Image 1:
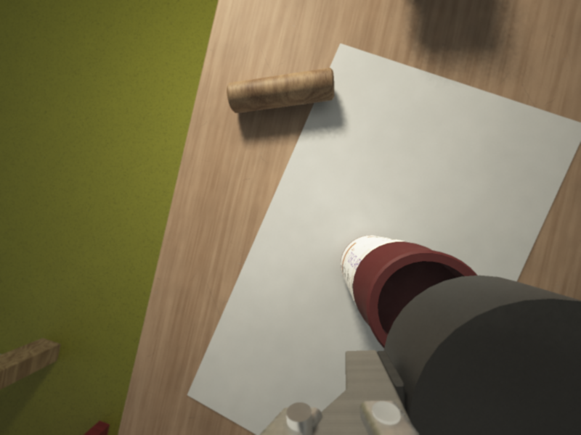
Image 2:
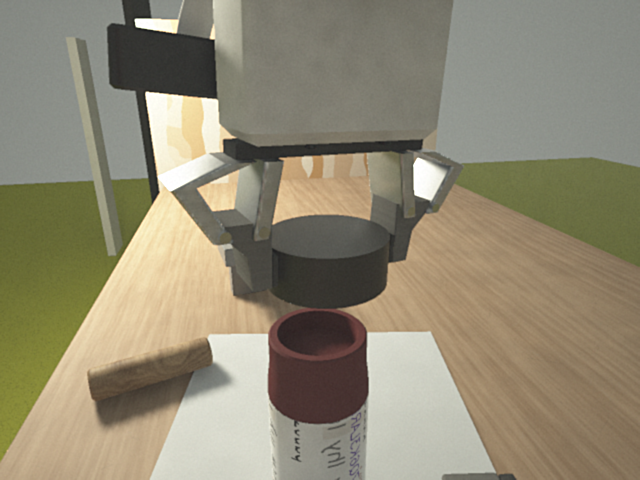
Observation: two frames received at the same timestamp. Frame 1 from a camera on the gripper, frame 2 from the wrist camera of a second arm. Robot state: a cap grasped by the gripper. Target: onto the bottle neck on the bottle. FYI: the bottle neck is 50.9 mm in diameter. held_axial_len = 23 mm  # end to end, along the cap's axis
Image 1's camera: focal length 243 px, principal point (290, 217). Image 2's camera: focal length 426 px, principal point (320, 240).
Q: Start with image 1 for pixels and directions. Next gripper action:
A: Move the cap 2 mm left and 7 mm toward the top of the picture. Then guide it straight on.
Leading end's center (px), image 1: (483, 372)
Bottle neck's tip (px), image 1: (428, 310)
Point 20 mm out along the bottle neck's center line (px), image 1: (453, 329)
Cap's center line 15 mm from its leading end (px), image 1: (526, 412)
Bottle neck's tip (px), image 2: (317, 331)
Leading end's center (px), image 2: (326, 278)
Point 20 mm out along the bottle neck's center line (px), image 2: (317, 296)
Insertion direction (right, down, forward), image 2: [0.01, 0.94, 0.35]
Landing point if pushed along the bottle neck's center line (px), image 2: (326, 337)
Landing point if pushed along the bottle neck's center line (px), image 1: (432, 327)
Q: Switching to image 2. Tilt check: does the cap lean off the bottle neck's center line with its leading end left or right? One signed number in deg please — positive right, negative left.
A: 0
